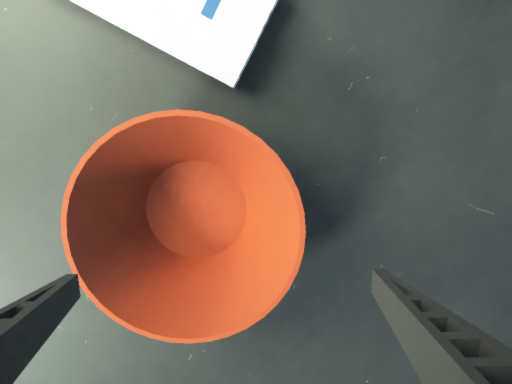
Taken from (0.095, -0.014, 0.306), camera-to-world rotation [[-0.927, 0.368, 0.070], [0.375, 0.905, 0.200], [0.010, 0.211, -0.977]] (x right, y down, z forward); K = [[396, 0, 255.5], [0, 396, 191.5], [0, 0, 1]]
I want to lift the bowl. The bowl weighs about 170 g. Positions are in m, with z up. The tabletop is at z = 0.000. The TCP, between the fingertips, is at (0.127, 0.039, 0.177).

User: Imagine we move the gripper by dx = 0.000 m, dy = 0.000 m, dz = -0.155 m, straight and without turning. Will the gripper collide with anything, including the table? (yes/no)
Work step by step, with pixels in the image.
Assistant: Path of the gripper's tip: (225, 283) to (239, 190)
Height above the table: 0.177 m to 0.021 m
Nothing is in the way.
Answer: no

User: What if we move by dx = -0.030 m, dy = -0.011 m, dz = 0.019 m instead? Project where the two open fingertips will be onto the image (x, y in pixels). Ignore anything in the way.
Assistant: (126, 246) and (474, 240)

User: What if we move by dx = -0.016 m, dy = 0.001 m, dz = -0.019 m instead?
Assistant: (137, 250) and (397, 246)

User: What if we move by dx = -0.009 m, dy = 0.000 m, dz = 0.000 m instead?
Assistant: (103, 276) and (397, 271)

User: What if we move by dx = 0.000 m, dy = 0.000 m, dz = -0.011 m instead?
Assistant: (91, 272) and (363, 268)
